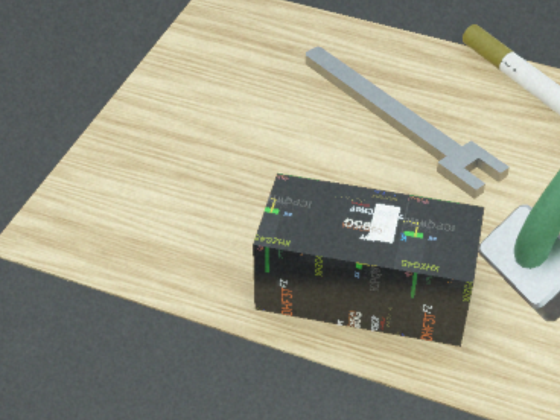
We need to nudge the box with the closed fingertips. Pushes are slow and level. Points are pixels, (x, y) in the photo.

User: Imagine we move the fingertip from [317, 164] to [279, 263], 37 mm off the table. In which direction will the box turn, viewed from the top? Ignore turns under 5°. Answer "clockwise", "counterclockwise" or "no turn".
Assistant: counterclockwise
